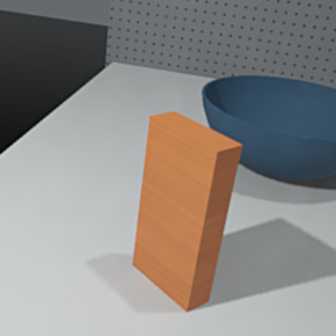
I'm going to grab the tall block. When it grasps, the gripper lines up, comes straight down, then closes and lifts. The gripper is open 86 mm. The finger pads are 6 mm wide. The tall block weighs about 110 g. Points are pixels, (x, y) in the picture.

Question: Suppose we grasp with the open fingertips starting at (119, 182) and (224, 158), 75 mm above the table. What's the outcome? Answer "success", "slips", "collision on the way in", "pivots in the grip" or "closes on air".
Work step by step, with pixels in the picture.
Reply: Way in: clear.
The fingers overlap it by 37 mm from their tips.
Width at the pads: 21 mm
Once gripped, the pads press on it head-on.
Weight: about 110 g
Center of mass: (180, 212), 19 mm horizontally from the middle of where it's gripped
The pads can hold that.
Answer: success
